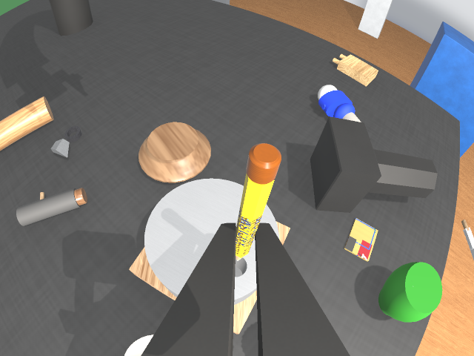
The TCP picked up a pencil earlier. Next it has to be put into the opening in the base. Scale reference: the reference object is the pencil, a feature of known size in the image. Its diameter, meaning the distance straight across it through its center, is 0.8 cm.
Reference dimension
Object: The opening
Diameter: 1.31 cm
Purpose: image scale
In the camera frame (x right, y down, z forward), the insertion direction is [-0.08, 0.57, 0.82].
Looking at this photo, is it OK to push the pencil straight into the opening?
Yes. It's lined up and straight, so guide it straight in.
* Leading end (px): [237, 260]
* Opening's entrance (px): [235, 265]
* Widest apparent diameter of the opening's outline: 23 px
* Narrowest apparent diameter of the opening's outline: 22 px
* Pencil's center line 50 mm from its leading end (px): [248, 218]
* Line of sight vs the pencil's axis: 18 deg
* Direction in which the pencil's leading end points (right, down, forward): [-0.08, 0.57, 0.82]
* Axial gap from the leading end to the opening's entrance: 9 mm
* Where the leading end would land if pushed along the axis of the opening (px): [236, 265]
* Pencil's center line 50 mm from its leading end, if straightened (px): [248, 218]
